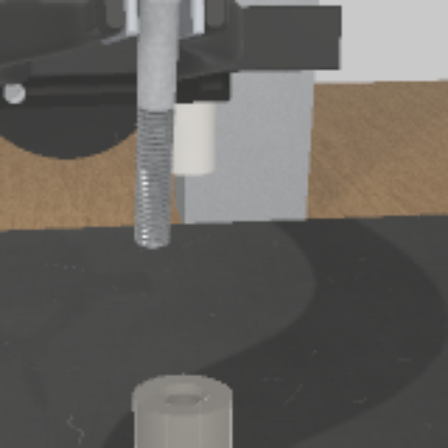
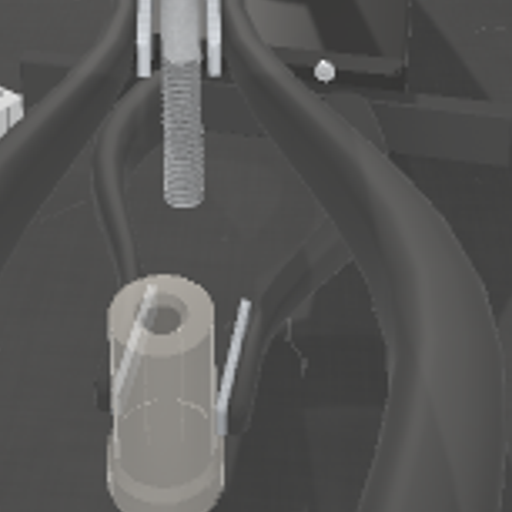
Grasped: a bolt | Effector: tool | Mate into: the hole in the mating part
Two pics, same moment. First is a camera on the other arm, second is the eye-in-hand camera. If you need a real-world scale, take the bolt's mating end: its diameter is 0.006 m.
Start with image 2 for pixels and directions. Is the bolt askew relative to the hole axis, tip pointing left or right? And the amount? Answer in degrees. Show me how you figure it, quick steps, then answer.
Tip at (183, 199)
30 mm back along its center line: (180, 9)
If it were straight, that would be at (180, 28)
The difference has a component of 0.6 px right
At about 6.74 px/mm, that's 0.6 / 6.74 = 0.1 mm
Its tail end leans asin(0.1 / 30) = 0° that way
=> 0°
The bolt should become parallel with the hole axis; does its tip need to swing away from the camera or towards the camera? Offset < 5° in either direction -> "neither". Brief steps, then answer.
If it were straight, the bolt would be seen about 51° from end-on
It's seen about 64° from end-on
Its tail end leans 64 - 51 = 13° away from the camera, so its tip points towards the camera
=> Away
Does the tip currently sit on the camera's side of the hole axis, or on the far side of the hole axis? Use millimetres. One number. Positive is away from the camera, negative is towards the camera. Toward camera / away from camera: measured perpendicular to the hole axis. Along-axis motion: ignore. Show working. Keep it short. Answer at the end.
Image 2: tip at (183, 199), hole at (161, 313)
Image 1: tip at (152, 239), hole at (183, 394)
Let g be the gap along the axis, d the offset away from image 2's camera, and s the offset to the right in image 2
s ≈ 4.0 mm
In image 2 it looks 15.8 mm out along the axis: 0.72 g + 0.69 d - 0.01 s = 15.8
In image 1 it looks 25.9 mm out along the axis: 0.91 g - 0.4 d - 0.1 s = 25.9
Solving: g = 26.7 mm, d = -4.9 mm
=> -4.9
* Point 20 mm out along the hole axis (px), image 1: (182, 285)
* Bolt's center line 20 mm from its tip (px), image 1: (155, 122)
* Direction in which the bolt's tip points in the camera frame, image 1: [-0.05, 0.78, 0.62]
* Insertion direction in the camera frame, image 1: [0.00, 0.90, 0.43]
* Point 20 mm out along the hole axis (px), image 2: (158, 214)
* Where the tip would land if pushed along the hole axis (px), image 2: (186, 335)
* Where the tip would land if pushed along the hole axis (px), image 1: (154, 385)
